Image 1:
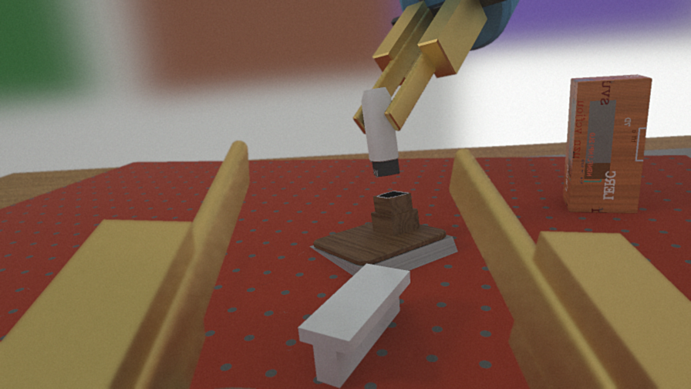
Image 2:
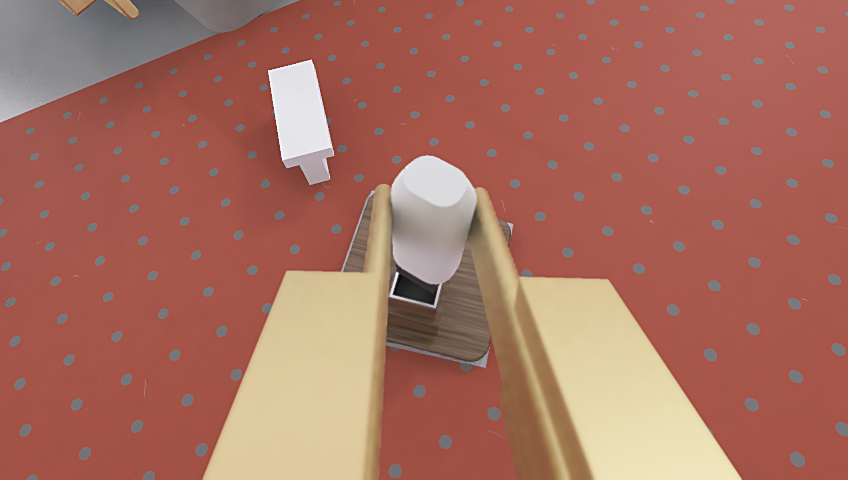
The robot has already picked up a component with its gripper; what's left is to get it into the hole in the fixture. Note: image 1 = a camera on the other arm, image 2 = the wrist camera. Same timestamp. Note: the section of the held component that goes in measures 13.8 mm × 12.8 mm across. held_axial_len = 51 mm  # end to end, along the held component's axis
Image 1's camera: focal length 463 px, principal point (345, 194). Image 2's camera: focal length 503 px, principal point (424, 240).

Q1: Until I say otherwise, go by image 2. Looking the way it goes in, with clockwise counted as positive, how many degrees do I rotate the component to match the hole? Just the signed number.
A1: -18

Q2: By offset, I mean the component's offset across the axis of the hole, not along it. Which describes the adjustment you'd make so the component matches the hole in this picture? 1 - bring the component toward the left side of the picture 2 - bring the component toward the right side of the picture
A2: 1

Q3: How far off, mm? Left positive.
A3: -2.0 mm

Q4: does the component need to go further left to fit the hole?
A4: yes
